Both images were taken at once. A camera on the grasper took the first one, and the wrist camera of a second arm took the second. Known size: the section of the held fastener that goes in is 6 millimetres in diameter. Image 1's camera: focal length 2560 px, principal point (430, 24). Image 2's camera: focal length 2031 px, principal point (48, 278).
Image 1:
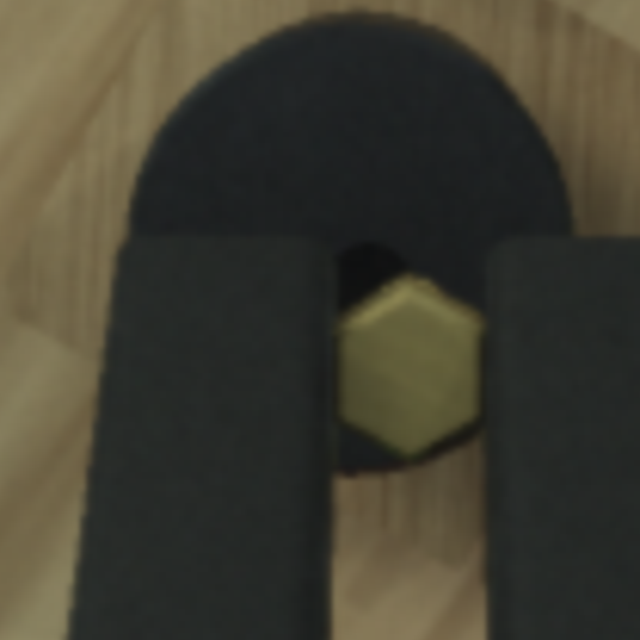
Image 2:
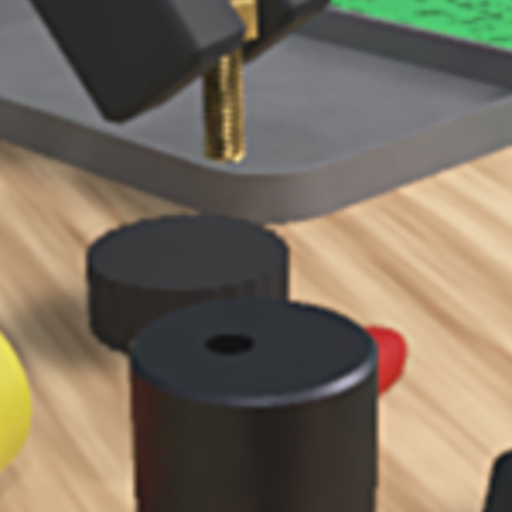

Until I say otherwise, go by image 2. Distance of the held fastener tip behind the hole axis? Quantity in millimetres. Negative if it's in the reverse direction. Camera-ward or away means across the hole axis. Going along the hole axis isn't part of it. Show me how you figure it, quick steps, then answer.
Leading end at (223, 155), hole at (229, 344)
Gap along the axis ≈ 30.9 mm
Pushed straight in, it lands at (228, 355)
Its miss has a component of 11.2 px toward the viewer
Scale that way ≈ 2.85 px/mm
Offset = 11.2 / 2.85 = 3.9 mm
=> -3.9
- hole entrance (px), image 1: (368, 288)
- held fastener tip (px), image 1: (409, 319)
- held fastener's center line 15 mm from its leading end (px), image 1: (409, 354)
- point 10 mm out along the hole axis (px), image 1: (366, 306)
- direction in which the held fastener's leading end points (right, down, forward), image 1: [-0.01, -0.03, 1.00]
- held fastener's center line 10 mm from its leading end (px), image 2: (222, 87)
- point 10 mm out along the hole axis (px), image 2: (228, 281)
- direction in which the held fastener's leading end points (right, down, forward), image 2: [0.06, 0.92, 0.38]
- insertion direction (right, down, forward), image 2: [0.06, 0.92, 0.38]
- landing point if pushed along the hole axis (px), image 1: (410, 264)
